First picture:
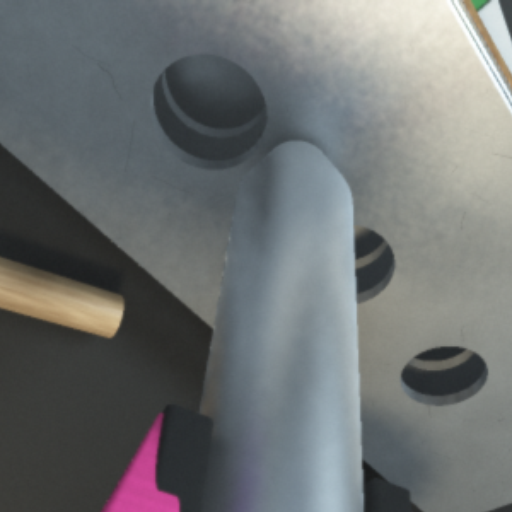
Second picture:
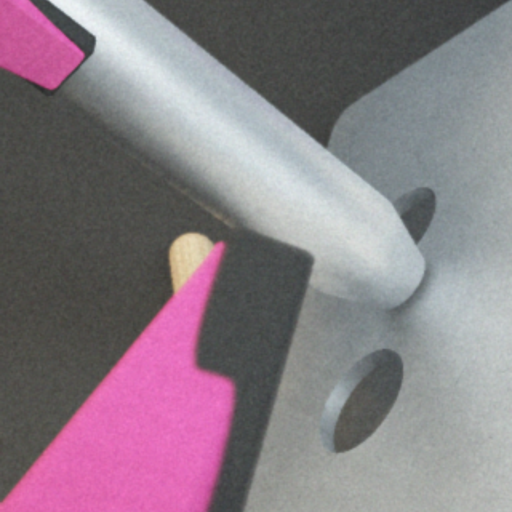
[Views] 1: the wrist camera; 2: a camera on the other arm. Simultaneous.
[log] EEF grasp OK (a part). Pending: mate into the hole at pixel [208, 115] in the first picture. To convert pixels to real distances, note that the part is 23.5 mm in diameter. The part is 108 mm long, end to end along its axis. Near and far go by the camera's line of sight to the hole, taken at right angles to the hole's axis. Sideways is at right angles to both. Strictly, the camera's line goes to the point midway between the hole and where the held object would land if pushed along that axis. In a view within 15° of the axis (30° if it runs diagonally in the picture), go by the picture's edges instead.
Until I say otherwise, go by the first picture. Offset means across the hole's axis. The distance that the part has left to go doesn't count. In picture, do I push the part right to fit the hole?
No
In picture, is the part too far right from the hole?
Yes
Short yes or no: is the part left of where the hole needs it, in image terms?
No
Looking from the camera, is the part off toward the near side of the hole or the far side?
Far side
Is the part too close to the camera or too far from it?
Too far
